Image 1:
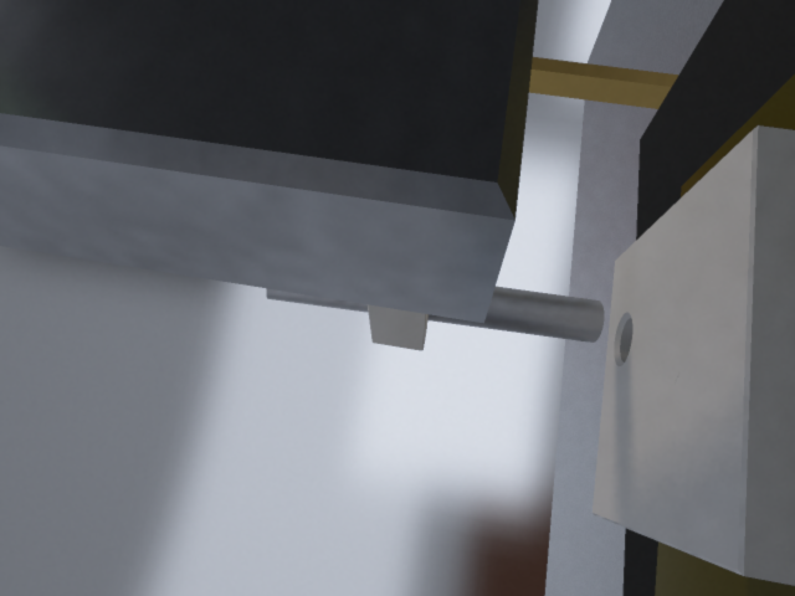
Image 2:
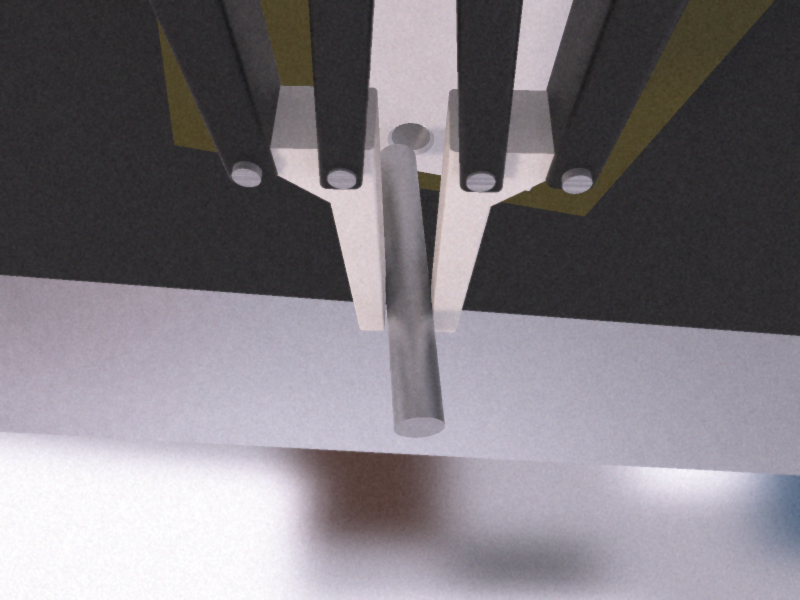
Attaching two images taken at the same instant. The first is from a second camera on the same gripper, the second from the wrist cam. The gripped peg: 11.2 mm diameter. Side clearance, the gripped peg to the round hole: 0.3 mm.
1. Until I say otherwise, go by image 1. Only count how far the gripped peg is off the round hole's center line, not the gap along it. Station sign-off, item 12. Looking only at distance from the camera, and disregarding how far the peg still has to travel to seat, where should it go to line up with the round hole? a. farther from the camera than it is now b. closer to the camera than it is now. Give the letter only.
b
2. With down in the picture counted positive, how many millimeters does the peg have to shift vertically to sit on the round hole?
3.5 mm
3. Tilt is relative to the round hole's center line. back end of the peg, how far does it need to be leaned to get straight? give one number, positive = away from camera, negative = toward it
+8°
